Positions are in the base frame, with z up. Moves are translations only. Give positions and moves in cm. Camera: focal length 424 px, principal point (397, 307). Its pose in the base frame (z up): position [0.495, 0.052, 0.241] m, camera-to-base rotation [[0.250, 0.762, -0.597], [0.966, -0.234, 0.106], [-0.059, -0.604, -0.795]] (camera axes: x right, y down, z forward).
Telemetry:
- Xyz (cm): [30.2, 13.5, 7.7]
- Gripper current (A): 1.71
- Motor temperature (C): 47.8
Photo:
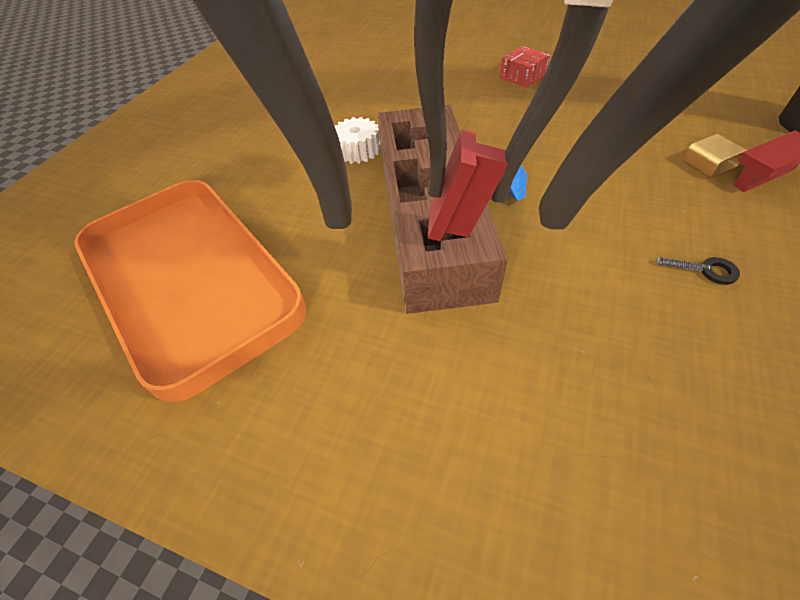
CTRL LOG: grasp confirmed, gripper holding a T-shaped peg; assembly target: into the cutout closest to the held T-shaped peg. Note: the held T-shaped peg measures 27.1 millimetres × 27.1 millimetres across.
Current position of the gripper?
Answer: [30.2, 13.5, 7.7]
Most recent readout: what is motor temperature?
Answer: 47.8 C
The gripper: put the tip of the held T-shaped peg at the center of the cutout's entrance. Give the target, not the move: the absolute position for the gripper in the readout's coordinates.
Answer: [30.0, 13.3, 7.2]
